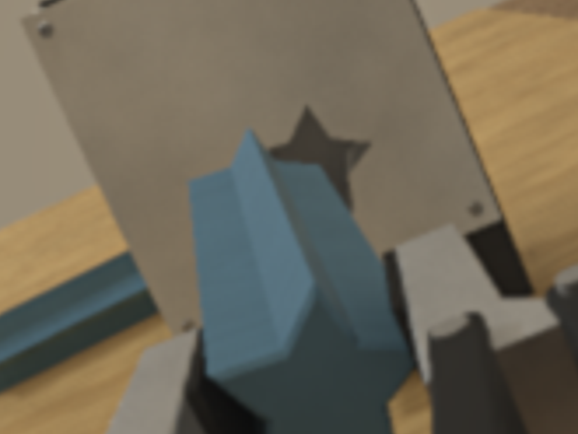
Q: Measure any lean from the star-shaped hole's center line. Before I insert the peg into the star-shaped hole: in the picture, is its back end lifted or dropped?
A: Lifted
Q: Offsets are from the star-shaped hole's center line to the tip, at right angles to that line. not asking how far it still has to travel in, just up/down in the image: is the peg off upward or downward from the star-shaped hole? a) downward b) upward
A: b
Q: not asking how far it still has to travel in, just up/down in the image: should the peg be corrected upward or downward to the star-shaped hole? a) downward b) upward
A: a
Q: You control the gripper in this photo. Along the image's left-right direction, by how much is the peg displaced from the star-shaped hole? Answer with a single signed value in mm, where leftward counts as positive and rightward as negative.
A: +13.3 mm
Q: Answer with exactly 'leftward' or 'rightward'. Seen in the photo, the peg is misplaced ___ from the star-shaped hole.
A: leftward
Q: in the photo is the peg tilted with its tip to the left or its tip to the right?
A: left
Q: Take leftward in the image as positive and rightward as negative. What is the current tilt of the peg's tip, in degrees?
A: 7°
